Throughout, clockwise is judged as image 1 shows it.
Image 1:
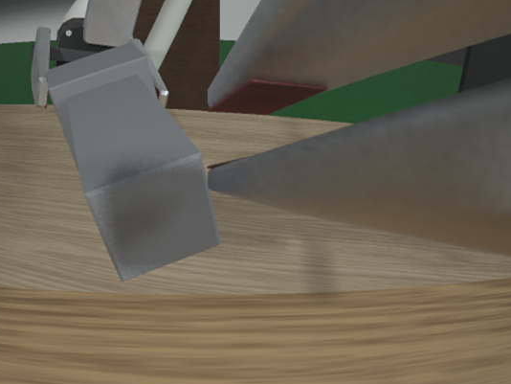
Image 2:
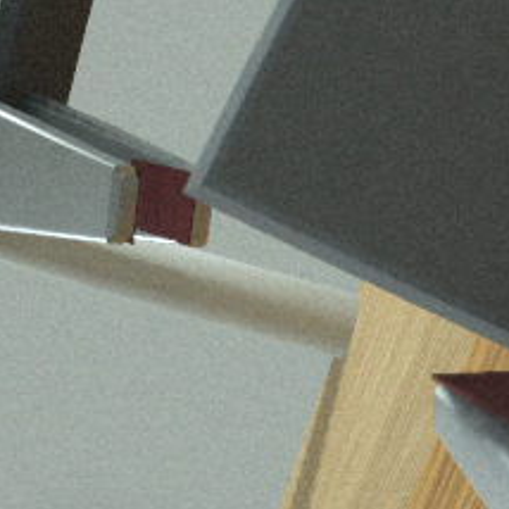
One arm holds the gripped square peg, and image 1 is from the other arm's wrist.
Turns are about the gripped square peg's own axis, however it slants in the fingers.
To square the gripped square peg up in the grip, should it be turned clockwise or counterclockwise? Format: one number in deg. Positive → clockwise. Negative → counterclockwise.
25.8
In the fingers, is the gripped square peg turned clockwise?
no
